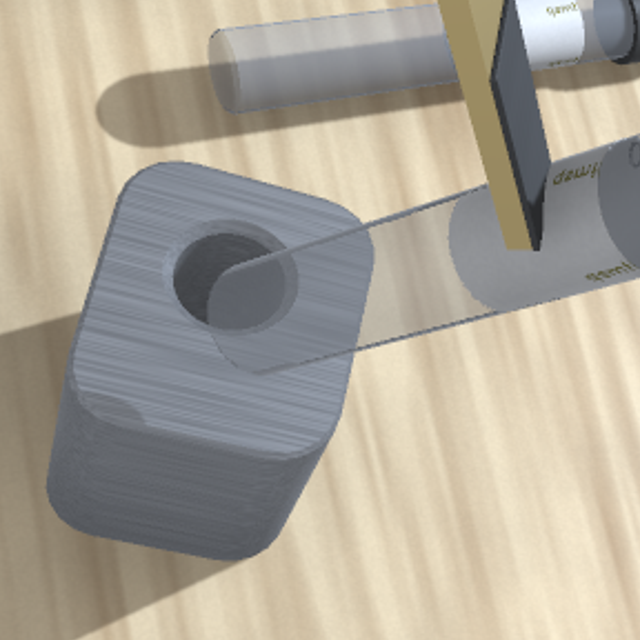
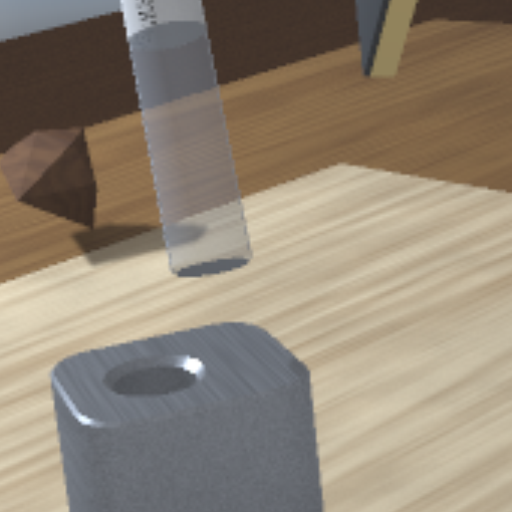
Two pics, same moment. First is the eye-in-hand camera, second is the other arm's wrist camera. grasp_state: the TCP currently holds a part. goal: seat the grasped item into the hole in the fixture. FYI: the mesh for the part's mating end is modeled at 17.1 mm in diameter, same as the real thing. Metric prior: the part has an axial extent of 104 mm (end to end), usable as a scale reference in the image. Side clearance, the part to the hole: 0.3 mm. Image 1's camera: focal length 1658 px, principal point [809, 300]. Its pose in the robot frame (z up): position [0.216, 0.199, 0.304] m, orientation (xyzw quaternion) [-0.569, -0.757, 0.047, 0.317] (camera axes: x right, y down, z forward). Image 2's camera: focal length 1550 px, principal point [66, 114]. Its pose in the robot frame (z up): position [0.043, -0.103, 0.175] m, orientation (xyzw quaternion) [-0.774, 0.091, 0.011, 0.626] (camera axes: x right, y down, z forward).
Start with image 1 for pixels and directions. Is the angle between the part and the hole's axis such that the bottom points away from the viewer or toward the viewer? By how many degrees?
Away, 2°
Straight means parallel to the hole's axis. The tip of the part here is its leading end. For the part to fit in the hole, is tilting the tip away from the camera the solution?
No
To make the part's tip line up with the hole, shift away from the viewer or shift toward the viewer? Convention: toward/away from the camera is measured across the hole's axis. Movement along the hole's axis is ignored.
Away
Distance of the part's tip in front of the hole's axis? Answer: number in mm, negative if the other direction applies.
+15.8
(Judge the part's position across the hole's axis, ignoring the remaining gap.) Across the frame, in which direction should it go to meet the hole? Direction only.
left
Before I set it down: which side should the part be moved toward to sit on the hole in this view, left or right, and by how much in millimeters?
Left, 5.1 millimeters
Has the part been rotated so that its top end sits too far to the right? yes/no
yes
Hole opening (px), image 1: [231, 276]
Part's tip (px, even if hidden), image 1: [253, 320]
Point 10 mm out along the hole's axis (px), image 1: [241, 248]
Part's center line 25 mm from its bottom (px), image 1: [363, 287]
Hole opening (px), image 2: [154, 375]
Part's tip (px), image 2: [212, 267]
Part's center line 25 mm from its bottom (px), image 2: [190, 152]
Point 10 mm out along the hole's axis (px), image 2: [148, 329]
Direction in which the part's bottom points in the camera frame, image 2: [0.16, 0.94, -0.30]
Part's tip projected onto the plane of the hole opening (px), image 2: [222, 352]
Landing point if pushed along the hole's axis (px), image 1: [234, 370]
